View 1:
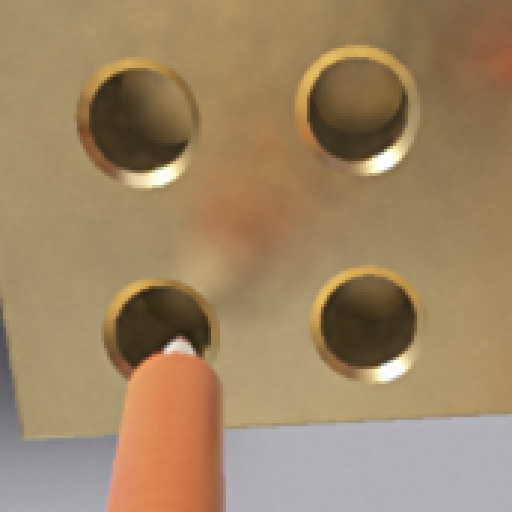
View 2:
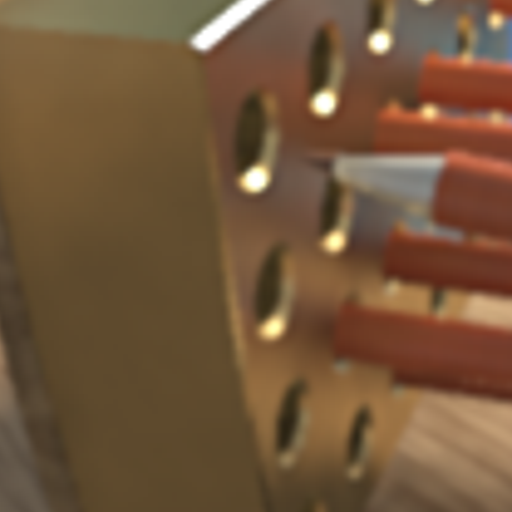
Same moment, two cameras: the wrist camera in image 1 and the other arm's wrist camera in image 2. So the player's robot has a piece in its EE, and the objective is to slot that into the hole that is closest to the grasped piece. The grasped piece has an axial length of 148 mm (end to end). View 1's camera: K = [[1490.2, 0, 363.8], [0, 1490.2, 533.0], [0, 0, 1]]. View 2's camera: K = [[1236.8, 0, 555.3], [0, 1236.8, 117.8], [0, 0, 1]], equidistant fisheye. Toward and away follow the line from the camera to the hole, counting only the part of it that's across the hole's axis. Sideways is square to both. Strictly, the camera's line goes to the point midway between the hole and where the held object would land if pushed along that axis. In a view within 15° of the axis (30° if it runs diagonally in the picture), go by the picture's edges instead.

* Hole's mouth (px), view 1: x=161, y=335
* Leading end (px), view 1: x=180, y=341
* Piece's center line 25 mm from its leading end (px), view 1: x=176, y=393
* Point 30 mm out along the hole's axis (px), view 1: x=136, y=390
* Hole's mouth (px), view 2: x=256, y=137
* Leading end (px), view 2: x=304, y=159
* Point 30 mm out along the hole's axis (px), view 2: x=411, y=155
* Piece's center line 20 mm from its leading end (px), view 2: x=406, y=182
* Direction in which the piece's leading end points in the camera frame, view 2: [-0.96, -0.19, 0.19]
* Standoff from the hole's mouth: 8.7 mm
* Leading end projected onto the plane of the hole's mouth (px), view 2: x=261, y=154
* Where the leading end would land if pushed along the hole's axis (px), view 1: x=186, y=326
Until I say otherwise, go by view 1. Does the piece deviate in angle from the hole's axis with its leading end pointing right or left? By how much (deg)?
5.1° left
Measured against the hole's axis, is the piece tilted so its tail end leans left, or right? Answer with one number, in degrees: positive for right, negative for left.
5.1
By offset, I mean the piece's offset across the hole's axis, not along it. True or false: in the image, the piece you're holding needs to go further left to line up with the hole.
True
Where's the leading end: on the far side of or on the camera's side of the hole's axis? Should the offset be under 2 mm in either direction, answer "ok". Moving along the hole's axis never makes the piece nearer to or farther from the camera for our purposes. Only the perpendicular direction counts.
Camera's side
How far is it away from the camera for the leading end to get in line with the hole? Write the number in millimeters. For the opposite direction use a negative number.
3.1
